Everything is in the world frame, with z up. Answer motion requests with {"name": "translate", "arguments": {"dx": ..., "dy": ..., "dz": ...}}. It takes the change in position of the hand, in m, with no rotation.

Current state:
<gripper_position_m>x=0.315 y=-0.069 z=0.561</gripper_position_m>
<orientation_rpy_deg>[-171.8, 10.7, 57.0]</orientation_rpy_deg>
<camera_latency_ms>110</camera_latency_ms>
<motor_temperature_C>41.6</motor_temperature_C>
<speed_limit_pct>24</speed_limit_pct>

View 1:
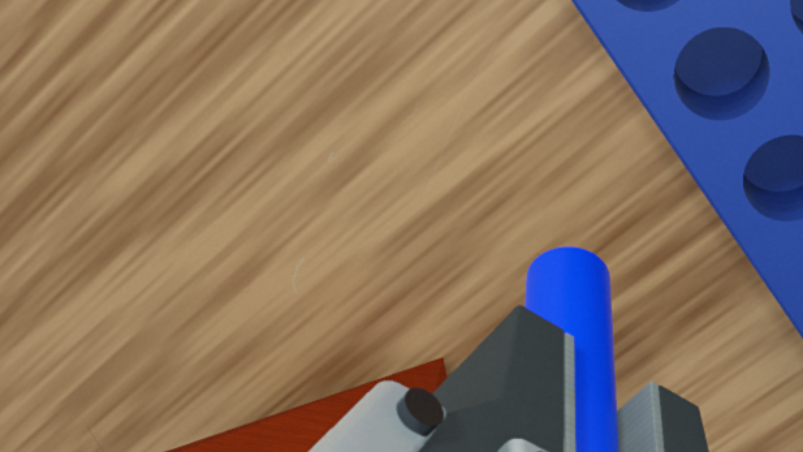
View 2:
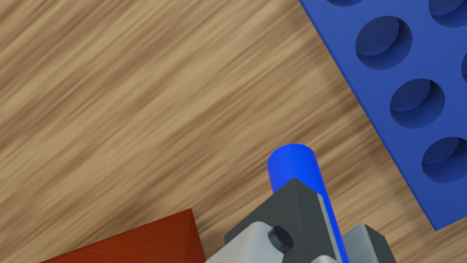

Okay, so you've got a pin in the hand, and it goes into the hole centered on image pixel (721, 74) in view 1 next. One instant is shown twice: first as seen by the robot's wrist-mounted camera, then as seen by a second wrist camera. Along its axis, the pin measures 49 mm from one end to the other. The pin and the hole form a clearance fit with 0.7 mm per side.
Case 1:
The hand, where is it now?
x=0.315 y=-0.069 z=0.561
